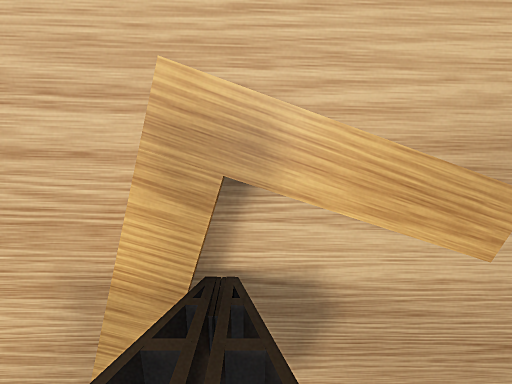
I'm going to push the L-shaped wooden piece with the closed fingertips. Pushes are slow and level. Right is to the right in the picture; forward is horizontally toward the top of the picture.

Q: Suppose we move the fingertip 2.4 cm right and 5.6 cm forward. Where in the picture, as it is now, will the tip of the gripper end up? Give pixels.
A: (294, 131)

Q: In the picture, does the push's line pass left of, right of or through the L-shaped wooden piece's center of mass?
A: Through it

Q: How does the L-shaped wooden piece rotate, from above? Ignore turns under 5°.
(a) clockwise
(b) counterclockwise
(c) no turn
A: c
